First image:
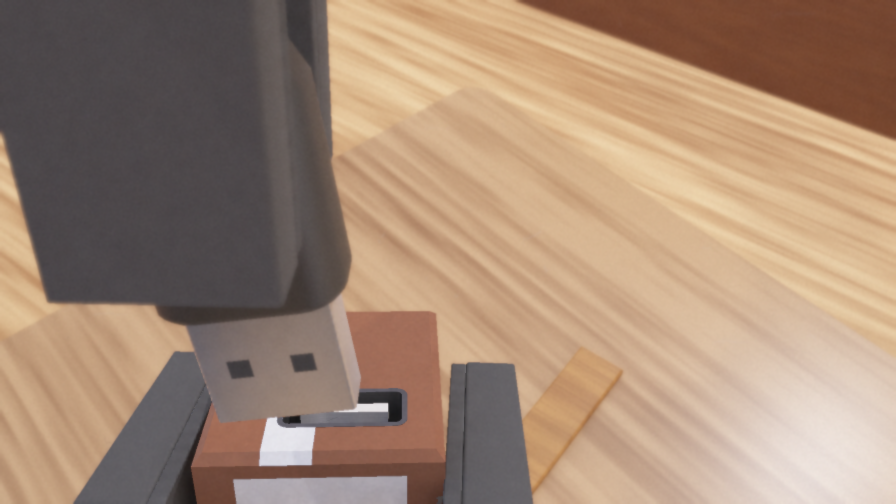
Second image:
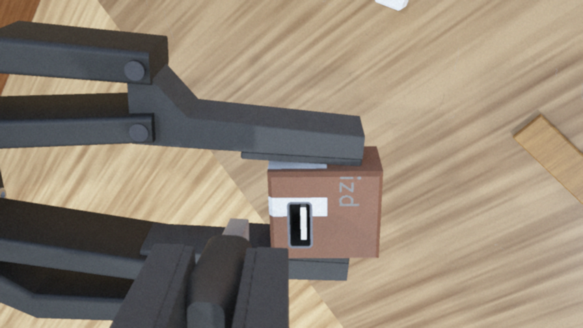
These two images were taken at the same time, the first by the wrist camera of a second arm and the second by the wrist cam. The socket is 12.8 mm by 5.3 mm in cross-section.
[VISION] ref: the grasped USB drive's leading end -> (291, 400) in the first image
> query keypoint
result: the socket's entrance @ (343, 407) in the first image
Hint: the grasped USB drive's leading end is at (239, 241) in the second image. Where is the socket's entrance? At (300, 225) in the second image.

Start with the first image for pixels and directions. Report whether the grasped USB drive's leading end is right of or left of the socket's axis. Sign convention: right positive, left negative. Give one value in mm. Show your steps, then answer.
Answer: Tip at (291, 400), socket at (343, 407)
Gap along the axis ≈ 11.9 mm
Pushed straight in, it lands at (300, 501)
Its miss has a component of 48.9 px left
Scale that way ≈ 9.96 px/mm
Offset = 48.9 / 9.96 = 4.9 mm
So: -4.9

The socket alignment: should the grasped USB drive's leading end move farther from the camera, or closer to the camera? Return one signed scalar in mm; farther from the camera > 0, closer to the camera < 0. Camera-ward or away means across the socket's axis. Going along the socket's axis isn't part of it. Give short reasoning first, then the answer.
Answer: The first image: tip at (291, 400), socket at (343, 407)
The second image: tip at (239, 241), socket at (300, 225)
Let g be the gap along the axis, d the offset away from the first image's camera, and s the offset to the right in the first image
s ≈ -4.9 mm
In the first image it looks 0.9 mm out along the axis: 0.78 g + 0.62 d + 0.02 s = 0.9
In the second image it looks -14.0 mm across the axis (right is positive): 0.98 d + 0.18 s = -14.0
Solving: g = 11.9 mm, d = -13.4 mm
So: 13.4

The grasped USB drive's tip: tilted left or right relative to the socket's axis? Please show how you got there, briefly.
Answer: Tip at (291, 400)
10 mm back along its center line: (264, 307)
If it were straight, that would be at (283, 303)
The difference has a component of 18.9 px left
At about 12.52 px/mm, that's 18.9 / 12.52 = 1.5 mm
Its rear end leans asin(1.5 / 10) = 9° that way, so its tip points right
So: Right
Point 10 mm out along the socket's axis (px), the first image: (339, 330)
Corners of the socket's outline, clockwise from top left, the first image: (287, 393), (402, 391), (402, 422), (281, 424)
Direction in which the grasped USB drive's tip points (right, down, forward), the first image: [0.13, 0.85, 0.51]
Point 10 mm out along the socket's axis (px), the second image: (299, 247)
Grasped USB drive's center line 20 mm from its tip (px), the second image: (222, 285)
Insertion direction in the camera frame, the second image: [0.04, -0.43, 0.90]
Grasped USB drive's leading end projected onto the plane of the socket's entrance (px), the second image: (245, 215)
